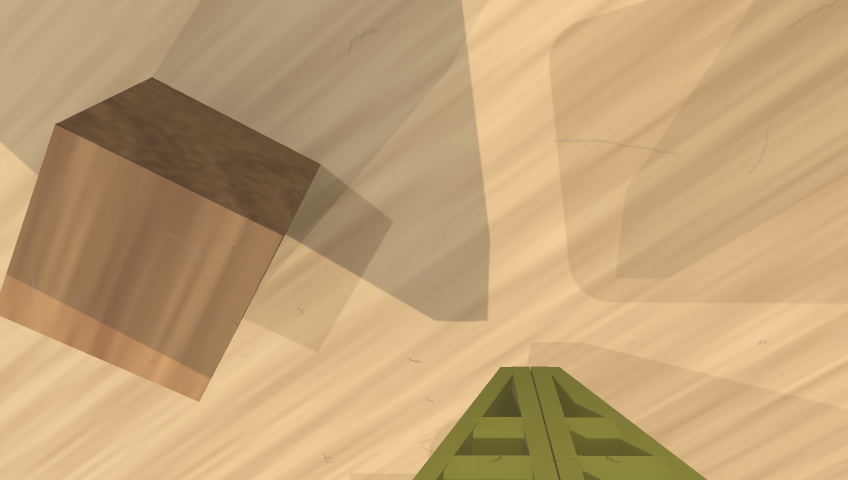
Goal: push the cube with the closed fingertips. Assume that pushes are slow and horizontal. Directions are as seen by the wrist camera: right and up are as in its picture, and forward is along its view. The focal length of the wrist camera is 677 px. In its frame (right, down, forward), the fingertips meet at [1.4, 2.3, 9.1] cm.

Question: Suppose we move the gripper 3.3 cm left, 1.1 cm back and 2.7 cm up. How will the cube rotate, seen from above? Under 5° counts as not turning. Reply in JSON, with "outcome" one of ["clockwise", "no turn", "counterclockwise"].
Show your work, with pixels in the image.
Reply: The push goes from [527, 408] to [261, 202].
In the image, it goes mostly left.
The center of mass is at [174, 230]. Projected to the push's height, it's at [168, 237].
The push's line passes above the center of mass.
Pushing left, above the center of mass, turns it counterclockwise.
Answer: {"outcome": "counterclockwise"}
